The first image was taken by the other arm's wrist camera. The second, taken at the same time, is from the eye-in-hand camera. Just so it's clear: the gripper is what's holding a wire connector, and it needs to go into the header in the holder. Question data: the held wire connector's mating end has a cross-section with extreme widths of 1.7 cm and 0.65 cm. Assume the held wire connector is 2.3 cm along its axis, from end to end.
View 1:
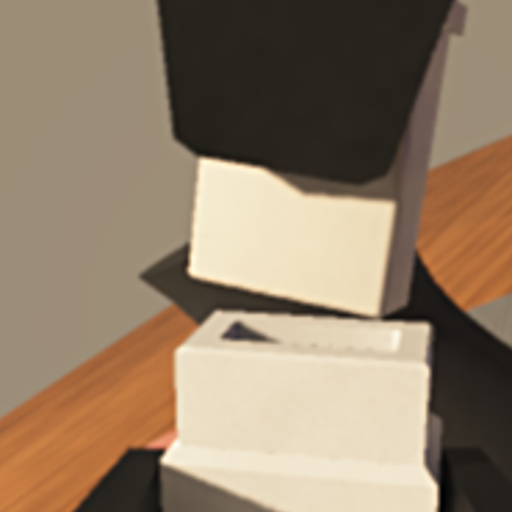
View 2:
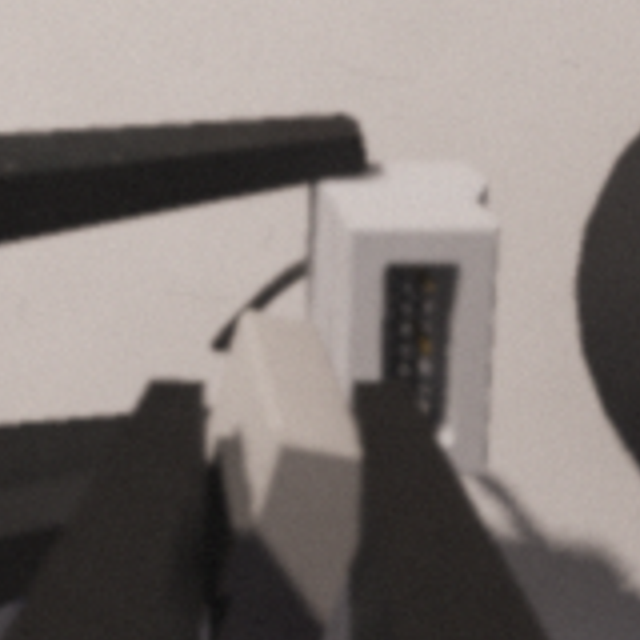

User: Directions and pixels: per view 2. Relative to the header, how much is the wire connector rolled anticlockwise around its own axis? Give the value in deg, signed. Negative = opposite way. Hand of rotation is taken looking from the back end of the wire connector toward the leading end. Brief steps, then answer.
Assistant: Across its leading end, its midline runs from [214, 399] to [289, 414]
Matched to the header, that would run from [213, 408] to [291, 405]
So it's rolled about 15° clockwise
So: -15

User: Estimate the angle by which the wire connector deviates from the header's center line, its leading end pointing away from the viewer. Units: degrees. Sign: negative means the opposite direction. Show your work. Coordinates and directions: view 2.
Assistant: Leading end at [252, 407]
20 mm back along its center line: [285, 547]
If it were straight, that would be at [265, 520]
The difference has a component of 32.9 px away from the viewer
At about 13.54 px/mm, that's 32.9 / 13.54 = 2.4 mm
Its back end leans asin(2.4 / 20) = 7° that way, so its leading end points toward the viewer
So: -7

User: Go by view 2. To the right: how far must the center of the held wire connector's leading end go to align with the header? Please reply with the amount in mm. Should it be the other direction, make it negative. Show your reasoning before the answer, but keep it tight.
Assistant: Leading end at [252, 407], header at [419, 355]
Gap along the axis ≈ 8.5 mm
Pushed straight in, it lands at [248, 371]
Its miss has a component of 167.6 px to the left
Scale that way ≈ 11.09 px/mm
Offset = 167.6 / 11.09 = 15.1 mm
So: 15.1

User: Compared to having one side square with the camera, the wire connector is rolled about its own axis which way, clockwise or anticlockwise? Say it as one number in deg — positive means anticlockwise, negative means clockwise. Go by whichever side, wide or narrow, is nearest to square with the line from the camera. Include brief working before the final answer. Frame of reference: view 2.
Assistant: Across its leading end, its midline runs from [214, 399] to [289, 414]
Square to the camera, that would run from [214, 416] to [290, 397]
So it's rolled about 28° clockwise
So: -28

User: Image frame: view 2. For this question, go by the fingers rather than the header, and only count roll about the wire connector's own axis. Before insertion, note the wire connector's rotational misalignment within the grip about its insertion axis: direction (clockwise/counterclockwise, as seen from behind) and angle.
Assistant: Clockwise, 16°

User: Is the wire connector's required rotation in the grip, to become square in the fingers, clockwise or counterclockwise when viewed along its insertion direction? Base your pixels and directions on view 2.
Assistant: Counterclockwise
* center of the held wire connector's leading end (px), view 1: [296, 291]
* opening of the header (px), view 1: [310, 334]
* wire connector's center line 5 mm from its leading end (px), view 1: [304, 230]
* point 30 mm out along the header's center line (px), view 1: [315, 22]
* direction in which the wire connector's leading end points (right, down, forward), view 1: [-0.13, 0.96, 0.24]
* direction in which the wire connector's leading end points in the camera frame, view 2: [-0.13, -0.32, 0.94]
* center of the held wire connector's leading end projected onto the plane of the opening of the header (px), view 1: [295, 389]
